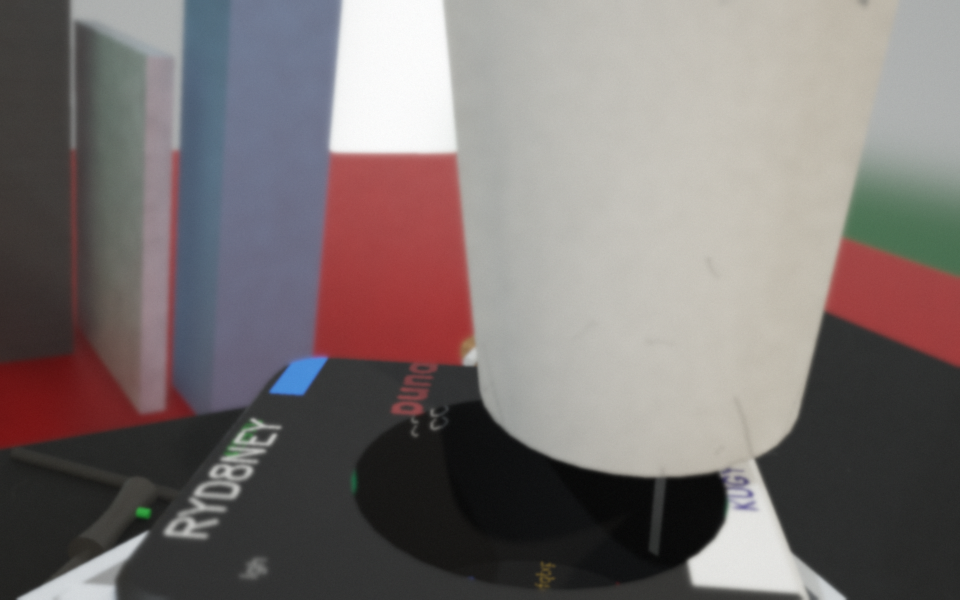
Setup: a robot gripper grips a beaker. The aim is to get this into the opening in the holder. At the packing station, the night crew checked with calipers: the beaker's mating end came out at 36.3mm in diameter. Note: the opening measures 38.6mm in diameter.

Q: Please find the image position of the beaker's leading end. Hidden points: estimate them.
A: (635,382)
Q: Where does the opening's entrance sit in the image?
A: (538,475)
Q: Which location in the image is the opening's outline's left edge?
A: (359,458)
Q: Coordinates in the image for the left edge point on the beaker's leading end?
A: (481,373)
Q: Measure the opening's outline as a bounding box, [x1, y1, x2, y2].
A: [353, 397, 729, 590]
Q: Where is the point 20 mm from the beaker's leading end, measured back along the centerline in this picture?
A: (645,220)
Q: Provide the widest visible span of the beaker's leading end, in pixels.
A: 318
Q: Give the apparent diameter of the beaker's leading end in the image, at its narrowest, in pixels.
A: 161
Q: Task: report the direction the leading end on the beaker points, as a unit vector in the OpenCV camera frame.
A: [0.02, 0.90, 0.43]
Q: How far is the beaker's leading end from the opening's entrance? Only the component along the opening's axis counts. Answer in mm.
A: 5.0 mm
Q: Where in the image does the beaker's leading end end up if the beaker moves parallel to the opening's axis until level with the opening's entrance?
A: (632,420)
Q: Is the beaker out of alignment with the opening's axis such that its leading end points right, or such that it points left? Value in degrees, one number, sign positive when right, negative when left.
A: 1
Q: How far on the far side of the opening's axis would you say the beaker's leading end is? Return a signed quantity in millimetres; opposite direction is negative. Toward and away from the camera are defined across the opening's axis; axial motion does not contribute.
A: 14.9
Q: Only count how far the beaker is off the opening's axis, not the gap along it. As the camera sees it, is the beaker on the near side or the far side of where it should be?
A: the far side
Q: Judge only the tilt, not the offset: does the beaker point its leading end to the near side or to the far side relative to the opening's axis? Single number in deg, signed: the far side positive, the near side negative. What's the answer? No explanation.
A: 7
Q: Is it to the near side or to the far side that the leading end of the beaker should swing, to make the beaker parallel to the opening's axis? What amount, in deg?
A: 7 deg to the near side
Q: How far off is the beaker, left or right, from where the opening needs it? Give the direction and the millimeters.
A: 9.8 mm right
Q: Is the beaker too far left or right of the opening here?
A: right
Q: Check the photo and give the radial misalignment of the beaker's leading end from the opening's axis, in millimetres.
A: 17.8
